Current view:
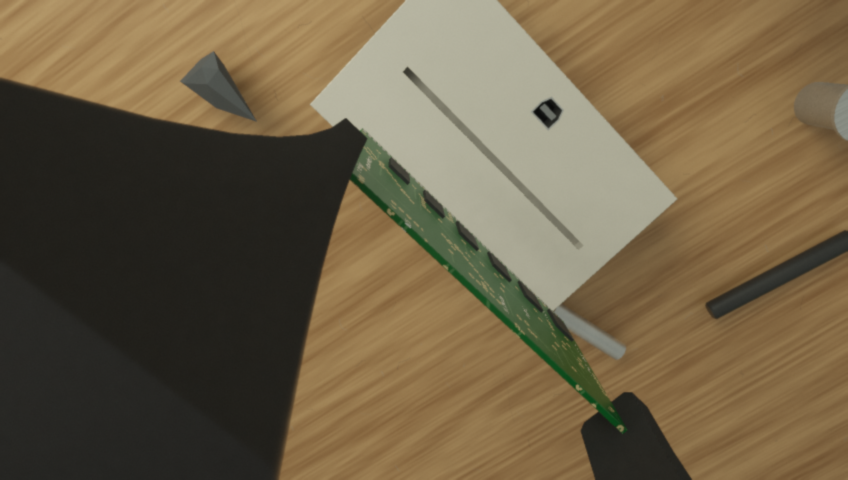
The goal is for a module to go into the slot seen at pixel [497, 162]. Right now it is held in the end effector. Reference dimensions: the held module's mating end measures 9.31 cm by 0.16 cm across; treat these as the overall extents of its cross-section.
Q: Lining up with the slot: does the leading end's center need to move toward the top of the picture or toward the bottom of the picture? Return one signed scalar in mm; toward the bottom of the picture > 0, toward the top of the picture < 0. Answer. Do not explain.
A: -16
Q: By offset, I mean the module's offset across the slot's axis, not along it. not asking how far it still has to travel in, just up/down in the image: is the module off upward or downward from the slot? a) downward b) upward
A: a
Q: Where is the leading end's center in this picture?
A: (466, 230)
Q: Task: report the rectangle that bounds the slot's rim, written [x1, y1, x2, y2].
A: [405, 69, 581, 247]
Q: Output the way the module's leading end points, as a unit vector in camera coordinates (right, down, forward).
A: [-0.04, -0.30, 0.95]
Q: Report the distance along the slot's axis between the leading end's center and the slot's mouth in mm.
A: Unclear from nearly end-on: roughly 15 to 40 mm. A side view would settle it.
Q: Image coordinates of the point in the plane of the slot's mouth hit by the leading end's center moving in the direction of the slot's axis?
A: (457, 206)
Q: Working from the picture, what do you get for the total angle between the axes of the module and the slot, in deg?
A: 0.0°
